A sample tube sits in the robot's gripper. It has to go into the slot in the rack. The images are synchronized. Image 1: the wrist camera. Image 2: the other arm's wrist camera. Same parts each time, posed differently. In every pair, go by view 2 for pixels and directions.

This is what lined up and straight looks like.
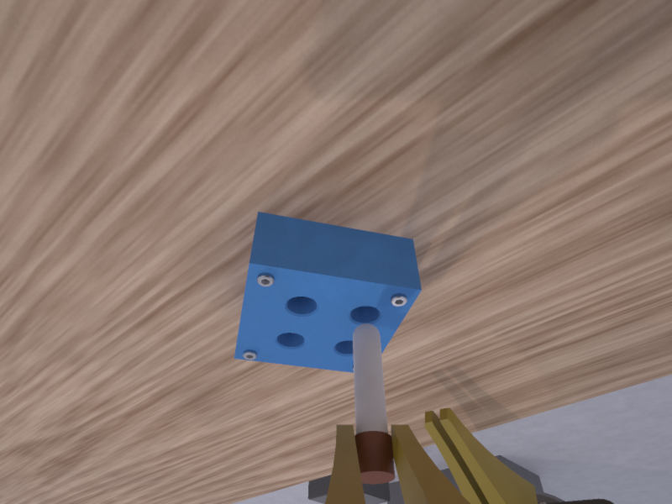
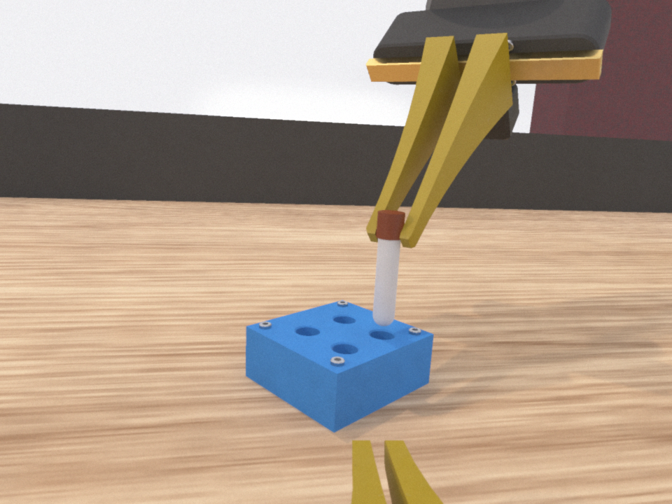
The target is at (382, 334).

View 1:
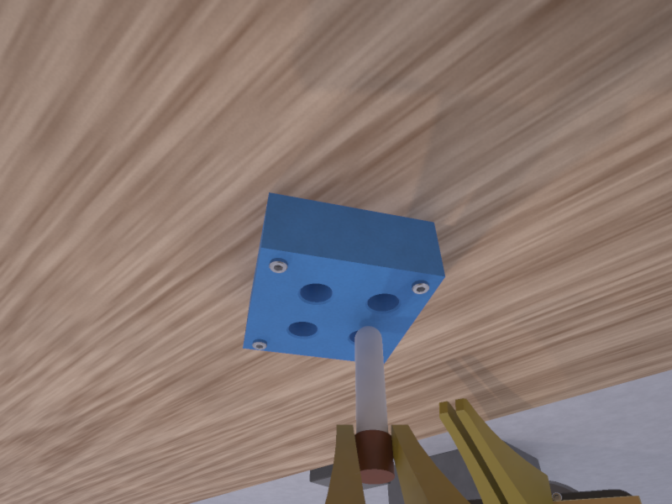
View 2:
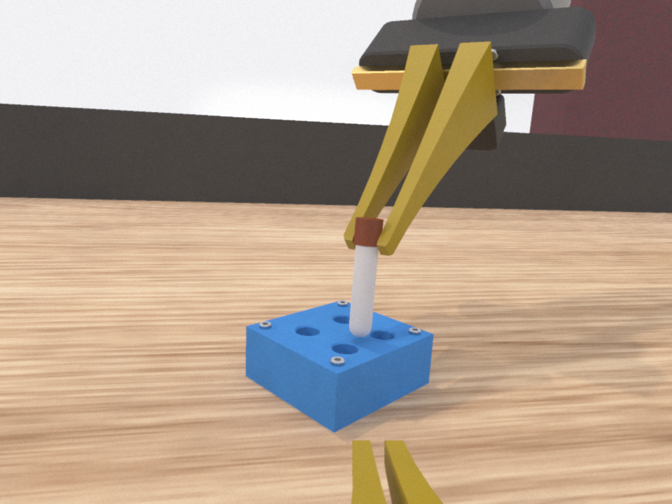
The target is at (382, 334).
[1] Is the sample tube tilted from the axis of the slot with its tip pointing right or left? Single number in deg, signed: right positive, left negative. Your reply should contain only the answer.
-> -1
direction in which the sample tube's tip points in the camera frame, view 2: [-0.07, 0.99, 0.15]
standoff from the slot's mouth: 1.7 mm

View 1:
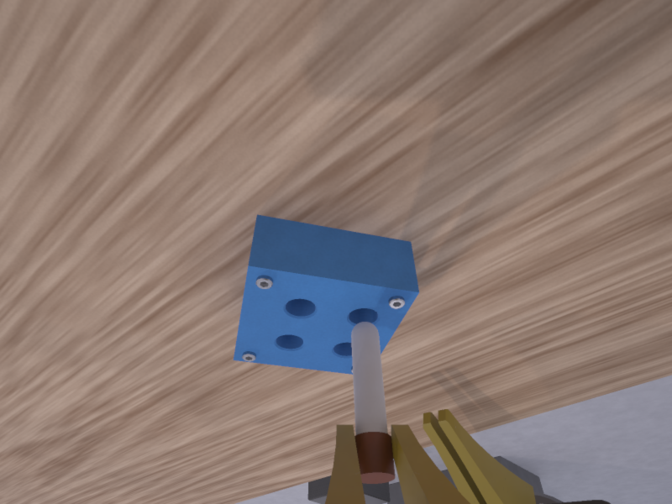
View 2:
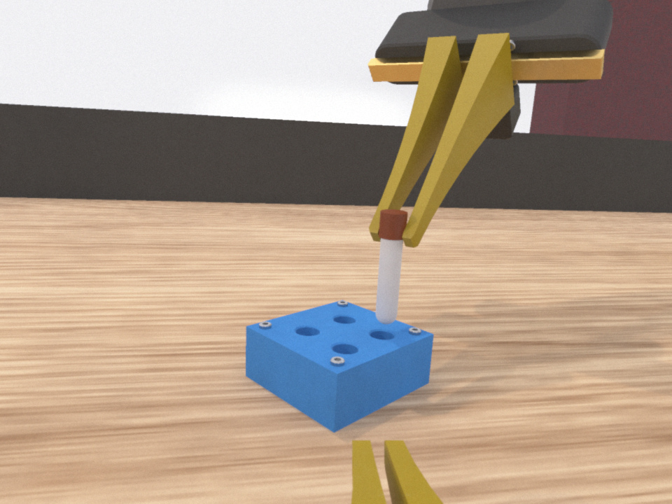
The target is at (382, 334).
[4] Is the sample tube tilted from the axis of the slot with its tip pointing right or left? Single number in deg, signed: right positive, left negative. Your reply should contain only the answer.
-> 0
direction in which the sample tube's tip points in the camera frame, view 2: [-0.04, 0.96, 0.26]
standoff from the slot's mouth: 4.0 mm
